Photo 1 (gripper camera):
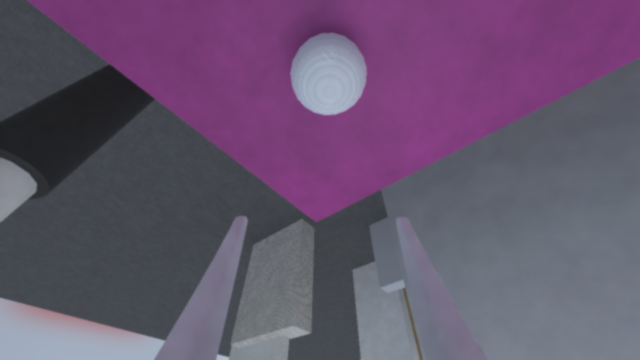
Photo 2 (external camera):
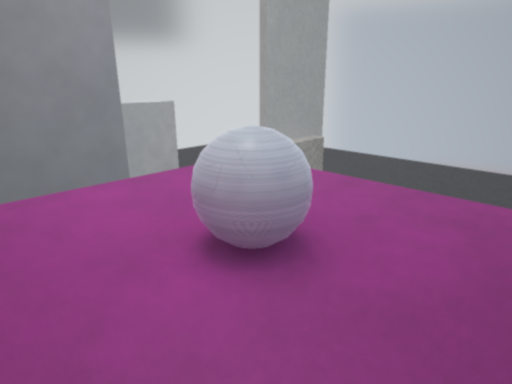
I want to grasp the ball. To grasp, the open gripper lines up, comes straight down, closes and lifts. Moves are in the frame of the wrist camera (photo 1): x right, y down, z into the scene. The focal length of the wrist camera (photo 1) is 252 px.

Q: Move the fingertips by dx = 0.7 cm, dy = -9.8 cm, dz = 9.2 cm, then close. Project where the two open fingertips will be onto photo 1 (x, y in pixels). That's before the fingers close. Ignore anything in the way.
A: (287, 84) and (371, 84)

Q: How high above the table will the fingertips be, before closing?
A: 3.6 cm

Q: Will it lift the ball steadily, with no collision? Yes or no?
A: Yes
